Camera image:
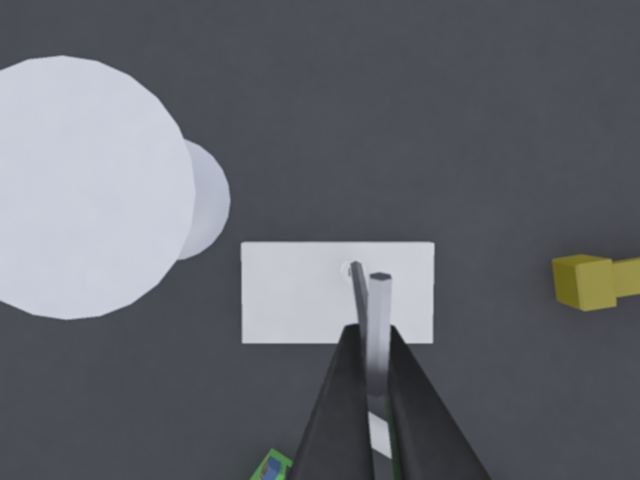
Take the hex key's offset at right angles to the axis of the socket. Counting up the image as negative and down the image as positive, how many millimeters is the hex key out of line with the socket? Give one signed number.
-4.0 mm
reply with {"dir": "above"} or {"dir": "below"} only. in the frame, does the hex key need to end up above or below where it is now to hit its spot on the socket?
{"dir": "below"}
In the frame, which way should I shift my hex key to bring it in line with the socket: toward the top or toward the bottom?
bottom
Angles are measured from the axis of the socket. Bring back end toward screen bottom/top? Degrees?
Toward screen top, 14°
